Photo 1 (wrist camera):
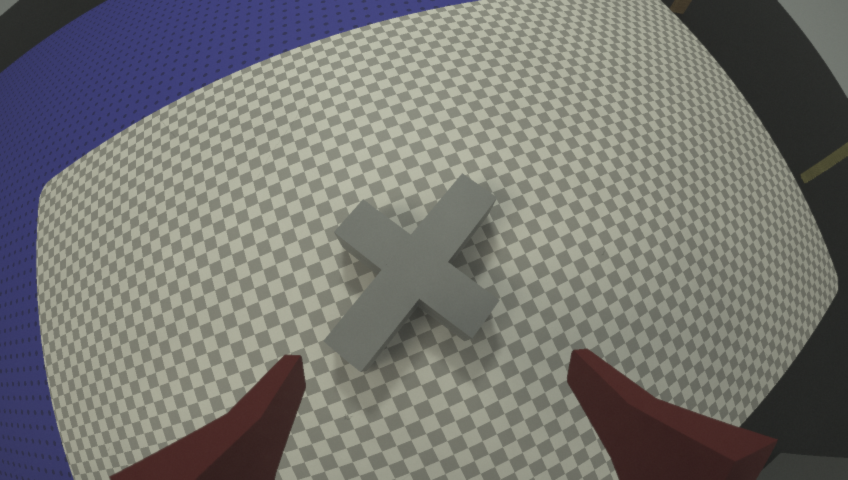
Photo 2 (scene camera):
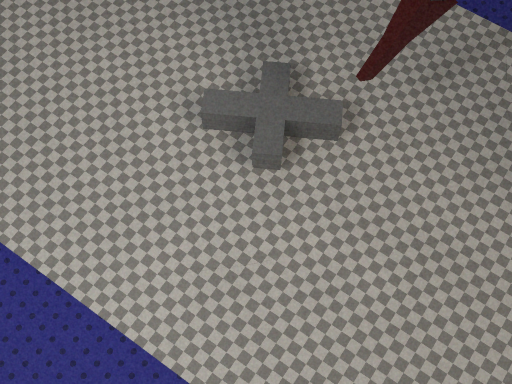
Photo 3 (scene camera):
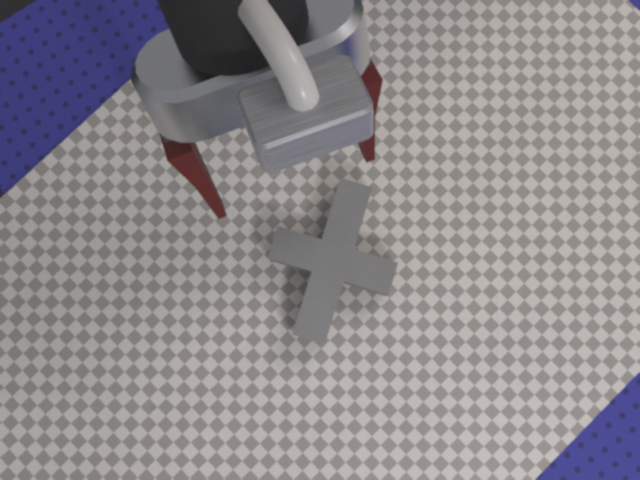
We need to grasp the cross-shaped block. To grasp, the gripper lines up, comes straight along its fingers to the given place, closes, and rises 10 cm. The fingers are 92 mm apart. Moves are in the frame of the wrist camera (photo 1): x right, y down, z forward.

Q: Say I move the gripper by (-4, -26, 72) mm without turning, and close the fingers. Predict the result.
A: It's held firmly, and lifts cleanly.
